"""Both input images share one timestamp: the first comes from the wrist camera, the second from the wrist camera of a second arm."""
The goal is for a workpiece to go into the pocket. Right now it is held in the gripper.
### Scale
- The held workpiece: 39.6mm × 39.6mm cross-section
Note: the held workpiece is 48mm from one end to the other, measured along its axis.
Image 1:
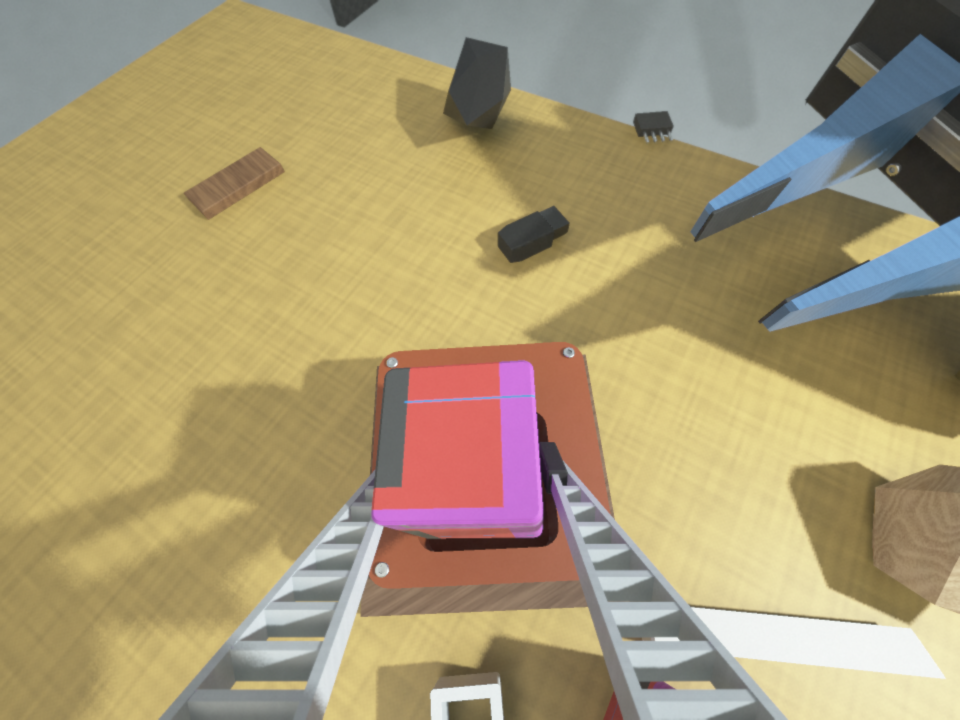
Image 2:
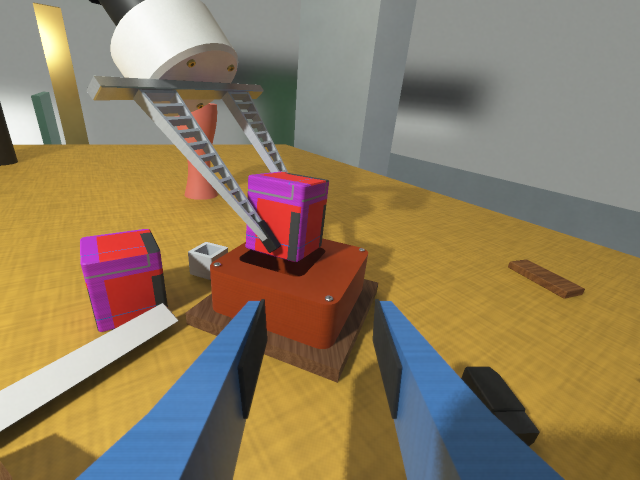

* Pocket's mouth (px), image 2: (284, 254)
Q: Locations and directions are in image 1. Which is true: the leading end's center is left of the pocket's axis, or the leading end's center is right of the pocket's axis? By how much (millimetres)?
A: 1.6 mm left
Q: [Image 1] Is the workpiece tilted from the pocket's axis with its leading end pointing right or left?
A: Right
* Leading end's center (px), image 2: (285, 247)
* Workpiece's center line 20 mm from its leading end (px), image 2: (287, 219)
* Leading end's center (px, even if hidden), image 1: (480, 475)
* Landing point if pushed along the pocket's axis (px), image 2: (284, 253)
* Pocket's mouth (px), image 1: (484, 476)
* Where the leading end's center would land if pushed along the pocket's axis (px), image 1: (480, 477)
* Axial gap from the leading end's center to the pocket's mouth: 4.8 mm
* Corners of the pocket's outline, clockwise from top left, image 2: (235, 259), (271, 235), (328, 249), (300, 278)
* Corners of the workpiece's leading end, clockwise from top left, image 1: (428, 423), (532, 419), (540, 534), (422, 535)
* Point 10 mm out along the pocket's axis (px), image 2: (285, 241)
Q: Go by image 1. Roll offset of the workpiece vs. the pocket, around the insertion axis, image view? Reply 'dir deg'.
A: cw 2
